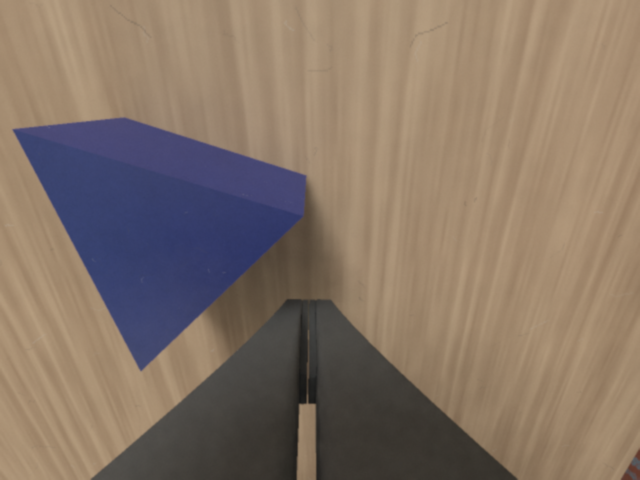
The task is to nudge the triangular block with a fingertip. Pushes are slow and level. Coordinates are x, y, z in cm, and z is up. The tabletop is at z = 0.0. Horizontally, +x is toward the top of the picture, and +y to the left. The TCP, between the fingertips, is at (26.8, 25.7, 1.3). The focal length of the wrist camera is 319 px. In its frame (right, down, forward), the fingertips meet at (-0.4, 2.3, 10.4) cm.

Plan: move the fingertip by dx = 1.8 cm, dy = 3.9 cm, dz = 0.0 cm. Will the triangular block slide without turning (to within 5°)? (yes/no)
no
